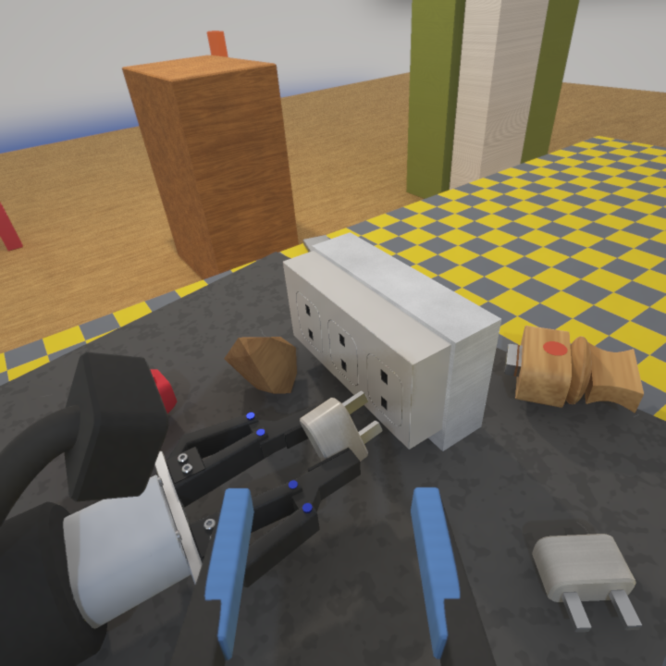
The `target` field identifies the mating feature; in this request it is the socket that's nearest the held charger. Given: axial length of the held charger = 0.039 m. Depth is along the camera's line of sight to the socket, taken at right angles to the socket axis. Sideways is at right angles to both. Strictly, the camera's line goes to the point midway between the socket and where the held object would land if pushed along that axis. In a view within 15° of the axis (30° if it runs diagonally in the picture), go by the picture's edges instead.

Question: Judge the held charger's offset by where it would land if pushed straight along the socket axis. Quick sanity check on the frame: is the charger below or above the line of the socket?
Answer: Below
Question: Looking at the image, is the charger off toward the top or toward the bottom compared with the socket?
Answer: It's off toward the bottom of the image.
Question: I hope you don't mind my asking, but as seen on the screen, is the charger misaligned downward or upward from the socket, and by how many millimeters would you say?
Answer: Downward, 7.2 mm
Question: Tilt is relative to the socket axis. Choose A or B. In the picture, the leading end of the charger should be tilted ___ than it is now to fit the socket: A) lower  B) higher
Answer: A
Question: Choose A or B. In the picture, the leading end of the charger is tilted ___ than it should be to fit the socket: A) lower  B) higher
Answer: B
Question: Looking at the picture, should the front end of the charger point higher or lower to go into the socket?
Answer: lower
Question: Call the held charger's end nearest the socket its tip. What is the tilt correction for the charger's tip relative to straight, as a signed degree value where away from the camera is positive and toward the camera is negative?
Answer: +8.6°
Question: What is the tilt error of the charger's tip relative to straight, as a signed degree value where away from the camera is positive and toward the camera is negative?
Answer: -8.6°
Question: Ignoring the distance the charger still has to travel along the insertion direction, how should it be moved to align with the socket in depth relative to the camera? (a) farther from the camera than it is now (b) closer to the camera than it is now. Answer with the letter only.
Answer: a
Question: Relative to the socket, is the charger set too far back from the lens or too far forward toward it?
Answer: Too far forward toward the lens, 2.7 mm.
